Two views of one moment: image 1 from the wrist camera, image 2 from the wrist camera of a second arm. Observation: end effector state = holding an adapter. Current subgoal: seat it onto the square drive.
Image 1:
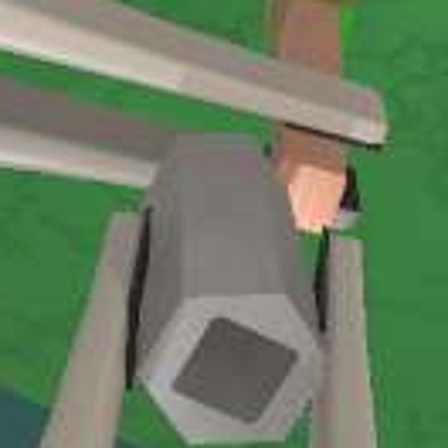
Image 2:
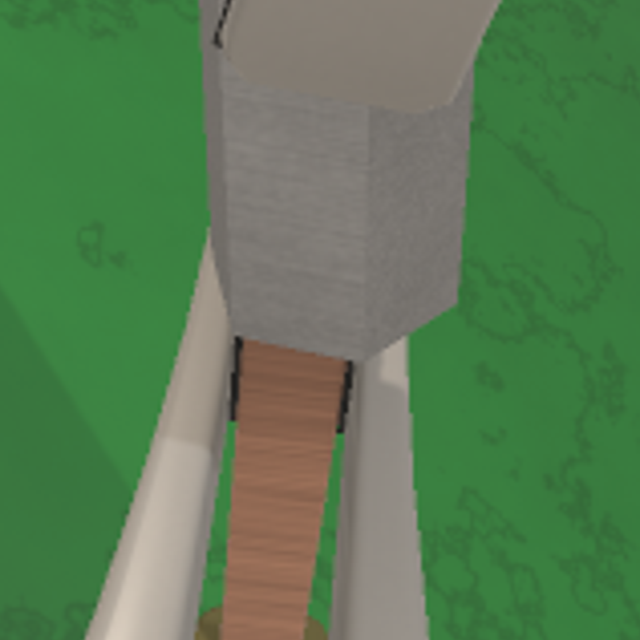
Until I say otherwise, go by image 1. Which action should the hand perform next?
Tilt the adapter's rear end 7° left and 4° away from the camera, pivoting on its leading end. Roll it 14° counterclockwise, as seen from its rear end. Move the adapter 0.0122 m right. Then guide it straight on.
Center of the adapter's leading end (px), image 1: (216, 192)
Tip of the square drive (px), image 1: (304, 197)
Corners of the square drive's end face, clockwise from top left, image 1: (281, 158), (348, 177), (327, 236), (262, 218)
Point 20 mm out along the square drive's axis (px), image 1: (302, 269)
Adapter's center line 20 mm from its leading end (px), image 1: (222, 254)
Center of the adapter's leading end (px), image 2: (332, 281)
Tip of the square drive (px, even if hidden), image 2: (313, 189)
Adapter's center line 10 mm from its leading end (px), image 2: (332, 175)
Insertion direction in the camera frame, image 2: [-0.08, 0.78, 0.62]
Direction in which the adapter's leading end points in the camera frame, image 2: [0.01, 0.84, 0.54]
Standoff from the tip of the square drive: 0.0013 m
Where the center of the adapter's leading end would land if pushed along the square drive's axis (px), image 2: (330, 293)
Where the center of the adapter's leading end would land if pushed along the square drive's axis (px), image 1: (216, 188)
